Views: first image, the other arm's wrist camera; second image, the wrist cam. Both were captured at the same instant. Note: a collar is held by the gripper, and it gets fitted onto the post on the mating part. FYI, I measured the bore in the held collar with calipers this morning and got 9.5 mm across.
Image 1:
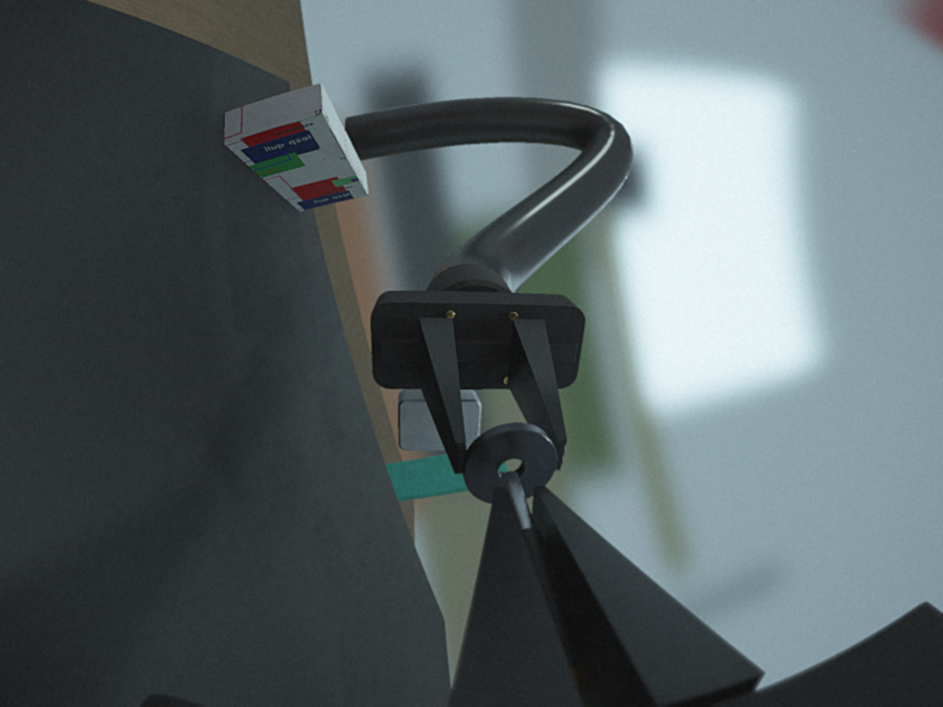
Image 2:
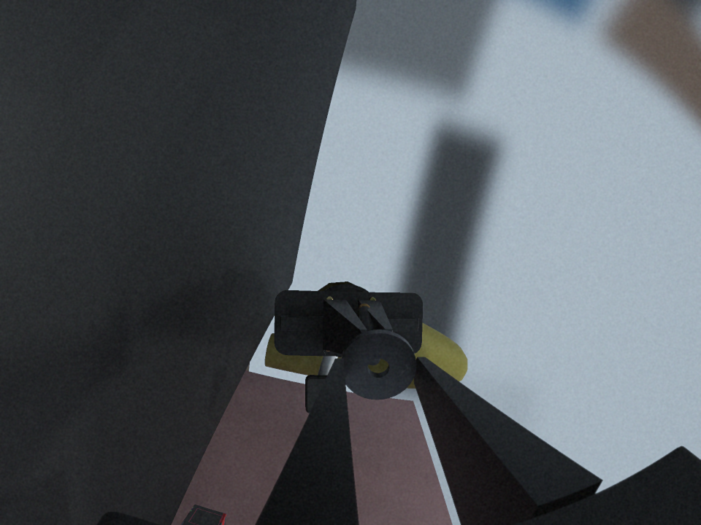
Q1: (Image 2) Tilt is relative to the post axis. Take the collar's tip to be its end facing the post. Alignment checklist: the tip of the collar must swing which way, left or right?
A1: left
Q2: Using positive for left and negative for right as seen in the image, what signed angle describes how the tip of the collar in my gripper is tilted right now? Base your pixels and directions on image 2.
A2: -3°
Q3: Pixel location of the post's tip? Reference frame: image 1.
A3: (509, 478)
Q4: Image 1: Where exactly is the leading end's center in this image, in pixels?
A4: (511, 470)
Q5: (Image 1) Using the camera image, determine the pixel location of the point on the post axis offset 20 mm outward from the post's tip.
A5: (498, 444)
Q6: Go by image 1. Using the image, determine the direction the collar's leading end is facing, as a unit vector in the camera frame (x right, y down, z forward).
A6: [0.18, 0.40, -0.90]
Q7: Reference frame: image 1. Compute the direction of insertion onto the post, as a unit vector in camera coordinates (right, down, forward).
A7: [0.13, 0.39, -0.91]
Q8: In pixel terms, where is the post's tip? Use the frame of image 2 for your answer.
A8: (373, 359)
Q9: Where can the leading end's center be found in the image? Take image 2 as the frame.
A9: (378, 363)
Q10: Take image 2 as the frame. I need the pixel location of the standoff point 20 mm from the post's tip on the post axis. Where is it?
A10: (377, 381)
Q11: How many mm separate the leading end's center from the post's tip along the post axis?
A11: 4.3 mm
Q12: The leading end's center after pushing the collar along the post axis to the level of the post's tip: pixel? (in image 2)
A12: (377, 359)
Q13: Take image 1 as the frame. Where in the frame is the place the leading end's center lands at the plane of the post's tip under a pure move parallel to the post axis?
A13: (514, 477)
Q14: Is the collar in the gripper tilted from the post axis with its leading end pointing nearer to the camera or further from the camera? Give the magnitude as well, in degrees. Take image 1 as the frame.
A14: further, 1°
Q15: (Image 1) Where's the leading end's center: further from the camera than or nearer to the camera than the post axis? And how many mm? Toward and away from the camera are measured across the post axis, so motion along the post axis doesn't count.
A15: further, 0.7 mm
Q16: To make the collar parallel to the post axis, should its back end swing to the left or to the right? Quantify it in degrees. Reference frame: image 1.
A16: right, 3°
